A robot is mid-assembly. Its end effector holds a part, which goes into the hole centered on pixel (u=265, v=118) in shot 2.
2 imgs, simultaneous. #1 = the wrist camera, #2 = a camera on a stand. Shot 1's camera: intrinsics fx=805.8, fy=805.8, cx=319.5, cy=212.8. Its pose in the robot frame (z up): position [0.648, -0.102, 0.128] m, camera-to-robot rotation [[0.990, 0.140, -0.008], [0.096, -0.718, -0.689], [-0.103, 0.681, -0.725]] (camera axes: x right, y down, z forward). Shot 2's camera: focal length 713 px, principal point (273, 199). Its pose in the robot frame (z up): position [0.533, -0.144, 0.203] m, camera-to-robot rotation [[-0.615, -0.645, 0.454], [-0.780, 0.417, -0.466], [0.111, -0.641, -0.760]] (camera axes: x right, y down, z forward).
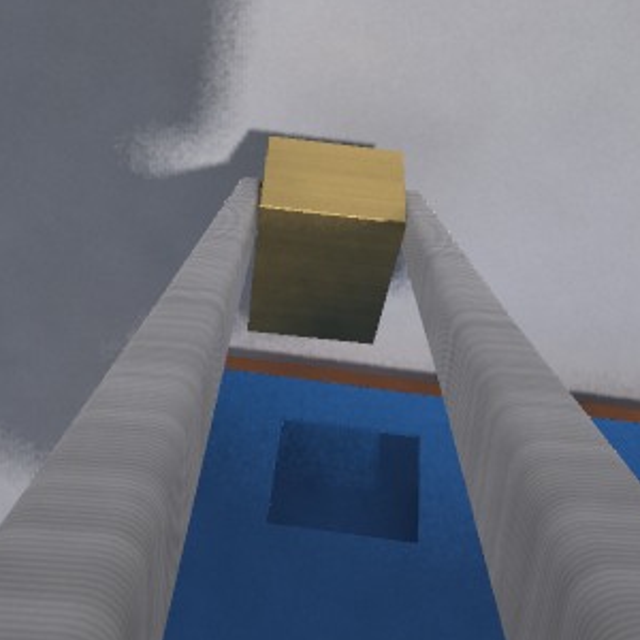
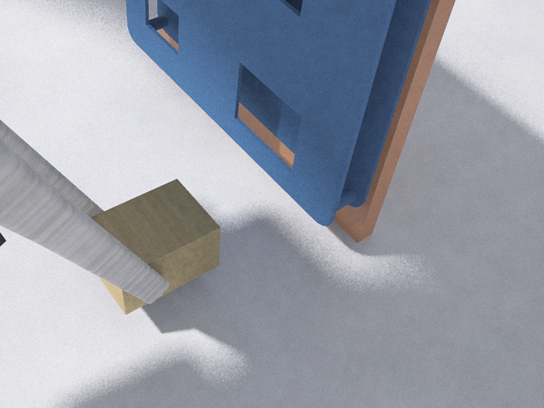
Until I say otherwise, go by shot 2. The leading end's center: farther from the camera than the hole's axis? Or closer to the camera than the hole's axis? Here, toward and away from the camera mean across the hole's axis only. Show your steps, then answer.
Shot 2: leading end at (198, 221), hole at (265, 118)
Shot 1: leading end at (312, 301), hole at (347, 476)
Let g be the gap along the axis, d the offset away from shot 2's camera, and s the offset downward in shot 2
s ≈ 20.1 mm
In shot 2 it looks 33.9 mm out along the axis: 0.86 g + 0.51 d - 0.02 s = 33.9
In shot 1 it looks 31.6 mm out along the axis: 0.48 g + 0.77 d + 0.42 s = 31.6
Solving: g = 35.0 mm, d = 8.3 mm
Answer: farther
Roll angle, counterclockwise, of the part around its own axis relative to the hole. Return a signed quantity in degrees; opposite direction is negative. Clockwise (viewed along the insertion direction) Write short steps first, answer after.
Across its leading end, its midline runs from (178, 198) to (220, 246)
Matched to the hole, that would run from (178, 196) to (220, 248)
So it's rolled about 4° counterclockwise
Answer: 4
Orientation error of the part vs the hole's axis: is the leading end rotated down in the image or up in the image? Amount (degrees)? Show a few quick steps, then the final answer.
Leading end at (198, 221)
20 mm back along its center line: (143, 248)
If it were straight, that would be at (145, 250)
The difference has a component of 2.6 px up in the image
At about 3.24 px/mm, that's 2.6 / 3.24 = 0.8 mm
Its tail end leans asin(0.8 / 20) = 2° that way, so its leading end points down in the image
Answer: down, 2°
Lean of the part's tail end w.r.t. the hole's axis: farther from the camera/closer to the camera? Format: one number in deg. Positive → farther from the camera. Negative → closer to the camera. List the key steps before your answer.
Leading end at (198, 221)
20 mm back along its center line: (143, 248)
If it were straight, that would be at (145, 250)
The difference has a component of 0.5 px farther from the camera
At about 1.0 px/mm, that's 0.5 / 1.0 = 0.5 mm
Its tail end leans asin(0.5 / 20) = 1° that way, so its leading end points closer to the camera
Answer: 1
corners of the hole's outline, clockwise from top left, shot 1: (283, 416), (419, 434), (418, 543), (266, 522)
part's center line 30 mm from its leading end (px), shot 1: (332, 194)
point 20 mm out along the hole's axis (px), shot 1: (356, 426)
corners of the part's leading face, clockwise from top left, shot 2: (177, 178), (220, 227), (219, 265), (178, 217)
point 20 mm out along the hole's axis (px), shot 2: (217, 141)
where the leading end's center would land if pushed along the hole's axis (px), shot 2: (282, 176)
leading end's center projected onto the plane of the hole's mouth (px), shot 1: (301, 398)
